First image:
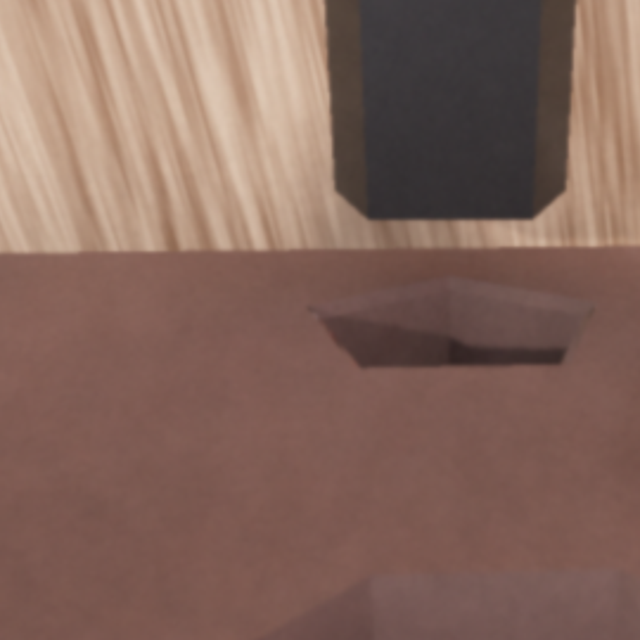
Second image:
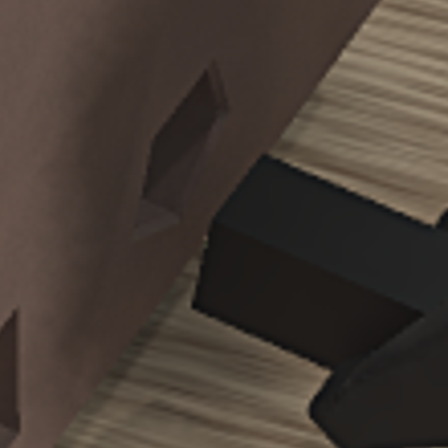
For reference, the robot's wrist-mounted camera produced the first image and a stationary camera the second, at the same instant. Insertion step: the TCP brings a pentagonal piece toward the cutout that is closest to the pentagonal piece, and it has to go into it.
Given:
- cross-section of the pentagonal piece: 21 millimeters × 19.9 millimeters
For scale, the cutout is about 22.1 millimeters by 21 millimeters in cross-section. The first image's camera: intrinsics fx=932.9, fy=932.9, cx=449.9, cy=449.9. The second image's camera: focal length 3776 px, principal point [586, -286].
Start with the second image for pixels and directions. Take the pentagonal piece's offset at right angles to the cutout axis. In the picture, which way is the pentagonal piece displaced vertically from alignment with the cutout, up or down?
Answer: Down
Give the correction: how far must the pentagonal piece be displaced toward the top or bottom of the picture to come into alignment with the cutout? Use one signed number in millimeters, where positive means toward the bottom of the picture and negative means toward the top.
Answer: -6.5 mm
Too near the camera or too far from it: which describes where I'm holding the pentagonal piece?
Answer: Too far from it.
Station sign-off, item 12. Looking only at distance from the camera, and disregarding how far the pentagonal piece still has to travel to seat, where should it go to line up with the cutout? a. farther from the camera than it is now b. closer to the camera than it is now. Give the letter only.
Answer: b
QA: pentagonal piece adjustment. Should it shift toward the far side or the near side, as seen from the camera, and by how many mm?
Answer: Near side, 8.5 mm
